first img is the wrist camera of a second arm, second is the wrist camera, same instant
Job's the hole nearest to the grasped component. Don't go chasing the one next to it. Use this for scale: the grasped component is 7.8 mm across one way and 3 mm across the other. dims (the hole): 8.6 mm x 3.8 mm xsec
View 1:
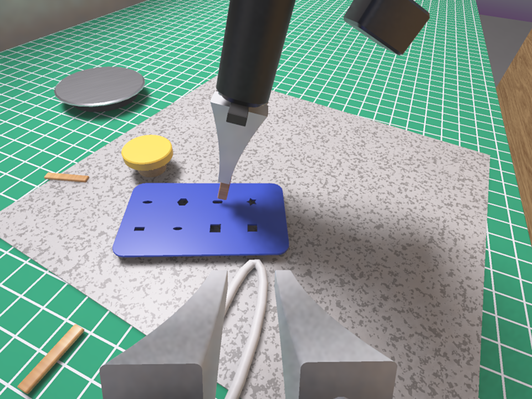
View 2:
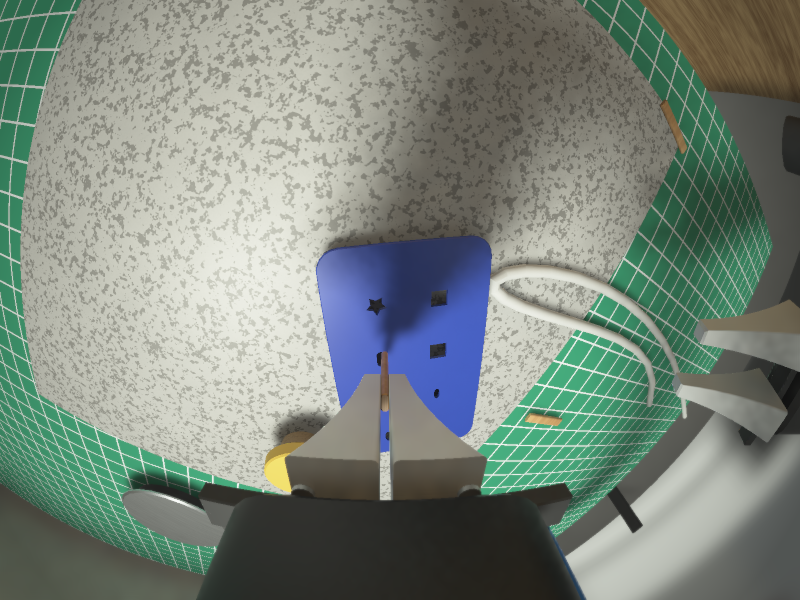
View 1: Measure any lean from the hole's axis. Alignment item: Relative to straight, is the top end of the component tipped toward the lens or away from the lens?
The top end is tipped 6.1° away from the lens.
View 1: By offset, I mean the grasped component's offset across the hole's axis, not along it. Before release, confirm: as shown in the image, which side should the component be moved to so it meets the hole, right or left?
Left
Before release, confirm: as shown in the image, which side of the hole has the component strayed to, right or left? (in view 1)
Right
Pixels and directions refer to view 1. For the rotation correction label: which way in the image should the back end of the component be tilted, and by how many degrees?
Left, 13.3°
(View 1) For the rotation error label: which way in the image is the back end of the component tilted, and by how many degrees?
Right, 13.3°
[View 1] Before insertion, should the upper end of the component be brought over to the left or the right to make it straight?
left
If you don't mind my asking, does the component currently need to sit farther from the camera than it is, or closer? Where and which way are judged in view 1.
farther
